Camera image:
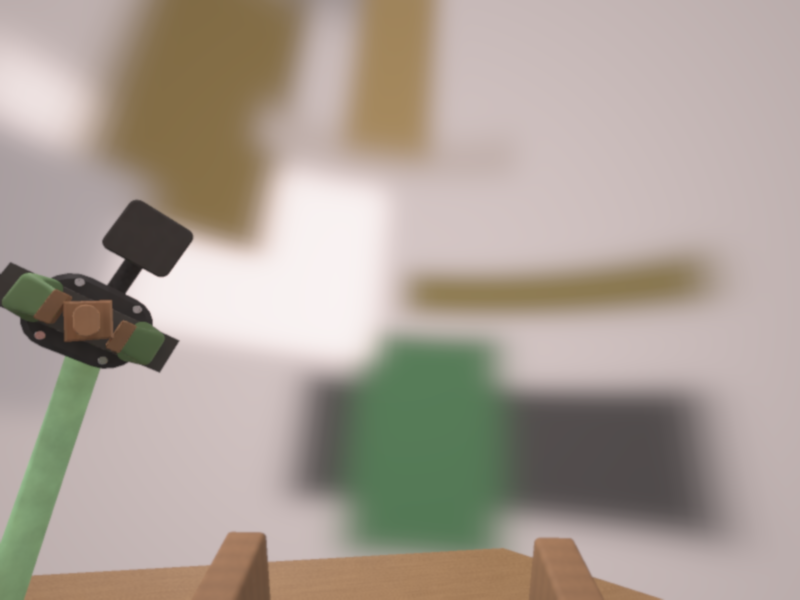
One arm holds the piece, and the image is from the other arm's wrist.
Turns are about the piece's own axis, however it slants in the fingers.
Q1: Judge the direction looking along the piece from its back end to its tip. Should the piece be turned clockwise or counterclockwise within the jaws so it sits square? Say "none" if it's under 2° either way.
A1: Counterclockwise
